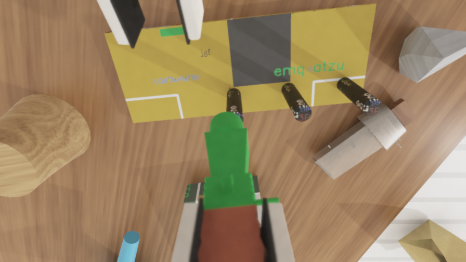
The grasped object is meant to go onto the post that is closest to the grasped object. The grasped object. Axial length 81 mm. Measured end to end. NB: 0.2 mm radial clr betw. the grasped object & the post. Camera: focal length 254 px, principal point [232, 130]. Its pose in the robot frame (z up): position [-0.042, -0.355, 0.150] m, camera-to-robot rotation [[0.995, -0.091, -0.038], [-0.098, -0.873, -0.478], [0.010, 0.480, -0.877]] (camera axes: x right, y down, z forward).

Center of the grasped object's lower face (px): [226, 126]
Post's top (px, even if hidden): [234, 121]
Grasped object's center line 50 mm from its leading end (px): [230, 211]
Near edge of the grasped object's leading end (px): [226, 111]
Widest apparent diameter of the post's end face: 11 px
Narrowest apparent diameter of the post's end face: 10 px
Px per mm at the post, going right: 2.1
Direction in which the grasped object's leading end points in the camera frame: [-0.04, -0.49, 0.87]
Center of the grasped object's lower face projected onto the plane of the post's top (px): [226, 120]
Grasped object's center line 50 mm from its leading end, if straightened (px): [224, 210]
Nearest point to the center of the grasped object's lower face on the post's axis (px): [235, 127]
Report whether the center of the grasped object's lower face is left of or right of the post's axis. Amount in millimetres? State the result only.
Left, 3.8 mm
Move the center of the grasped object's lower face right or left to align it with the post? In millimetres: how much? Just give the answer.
Right, 3.8 mm
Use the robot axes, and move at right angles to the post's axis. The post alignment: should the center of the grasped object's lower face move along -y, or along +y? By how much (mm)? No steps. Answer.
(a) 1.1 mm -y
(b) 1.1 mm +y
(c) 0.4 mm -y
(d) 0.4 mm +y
a
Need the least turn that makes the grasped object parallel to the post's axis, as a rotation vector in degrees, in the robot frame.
[-1, -2, 0]
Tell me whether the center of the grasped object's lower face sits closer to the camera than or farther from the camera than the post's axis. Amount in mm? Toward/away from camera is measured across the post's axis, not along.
Closer, 0.7 mm
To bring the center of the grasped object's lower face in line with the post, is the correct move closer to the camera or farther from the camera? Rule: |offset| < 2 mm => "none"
none
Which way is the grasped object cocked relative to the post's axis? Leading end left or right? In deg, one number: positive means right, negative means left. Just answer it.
-2
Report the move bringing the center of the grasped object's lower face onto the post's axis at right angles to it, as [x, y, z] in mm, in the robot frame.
[3.8, -1.1, 0.0]
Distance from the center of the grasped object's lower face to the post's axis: 3.9 mm
